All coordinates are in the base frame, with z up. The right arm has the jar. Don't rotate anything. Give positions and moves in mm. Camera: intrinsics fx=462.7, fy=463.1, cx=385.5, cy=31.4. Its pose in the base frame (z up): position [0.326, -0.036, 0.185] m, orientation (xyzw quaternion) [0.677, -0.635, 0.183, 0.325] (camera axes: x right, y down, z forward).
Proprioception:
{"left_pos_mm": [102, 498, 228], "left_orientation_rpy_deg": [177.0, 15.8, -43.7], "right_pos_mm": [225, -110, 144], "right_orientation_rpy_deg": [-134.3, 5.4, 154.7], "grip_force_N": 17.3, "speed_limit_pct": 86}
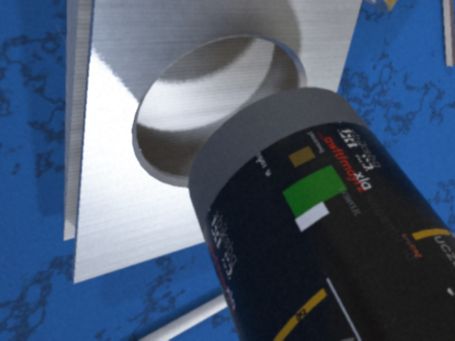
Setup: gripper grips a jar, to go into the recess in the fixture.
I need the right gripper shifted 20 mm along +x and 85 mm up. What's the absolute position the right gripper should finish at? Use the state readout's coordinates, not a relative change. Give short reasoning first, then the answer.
Now at [225, -110, 144]
Move by [20, 0, 85]
x: 225 + 20 = 245
y: -110 + 0 = -110
z: 144 + 85 = 229
So: [245, -110, 229]

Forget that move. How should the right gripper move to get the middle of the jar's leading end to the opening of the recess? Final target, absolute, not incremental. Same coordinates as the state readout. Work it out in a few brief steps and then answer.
Now at [225, -110, 144]
Move by [4, 5, -28]
x: 225 + 4 = 229
y: -110 + 5 = -105
z: 144 - 28 = 116
So: [229, -105, 116]
